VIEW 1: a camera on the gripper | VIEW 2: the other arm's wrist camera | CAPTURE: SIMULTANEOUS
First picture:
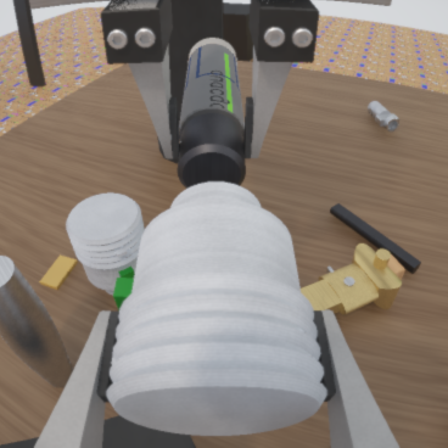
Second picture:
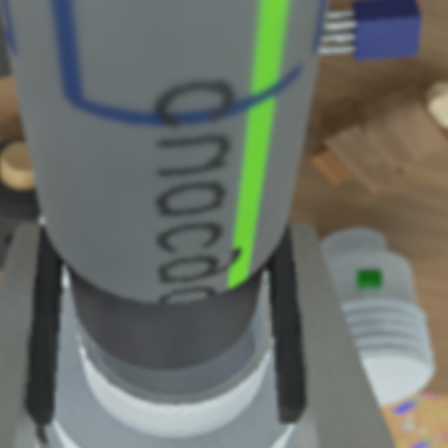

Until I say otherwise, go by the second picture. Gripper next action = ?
Move the held part 1 mm left and 4 mm closer to the camera. Then slide it straight on.
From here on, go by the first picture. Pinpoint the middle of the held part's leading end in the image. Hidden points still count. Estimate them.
[216, 216]
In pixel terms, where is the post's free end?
[211, 175]
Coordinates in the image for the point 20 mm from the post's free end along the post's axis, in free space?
[211, 215]
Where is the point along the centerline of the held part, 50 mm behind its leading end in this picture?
[216, 355]
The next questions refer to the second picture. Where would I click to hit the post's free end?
[165, 292]
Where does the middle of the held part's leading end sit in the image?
[175, 315]
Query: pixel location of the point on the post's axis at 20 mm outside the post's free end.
[165, 347]
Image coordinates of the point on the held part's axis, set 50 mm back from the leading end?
[173, 413]
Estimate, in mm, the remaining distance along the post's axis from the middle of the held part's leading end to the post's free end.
16 mm
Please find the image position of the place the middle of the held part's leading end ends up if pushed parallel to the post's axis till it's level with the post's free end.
[176, 267]
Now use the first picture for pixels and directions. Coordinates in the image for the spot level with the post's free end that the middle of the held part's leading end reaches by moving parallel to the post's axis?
[215, 184]
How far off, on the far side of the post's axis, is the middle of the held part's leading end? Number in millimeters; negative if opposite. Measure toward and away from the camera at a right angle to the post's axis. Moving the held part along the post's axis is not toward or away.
4
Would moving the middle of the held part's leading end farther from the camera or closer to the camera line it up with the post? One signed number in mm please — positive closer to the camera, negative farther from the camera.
4
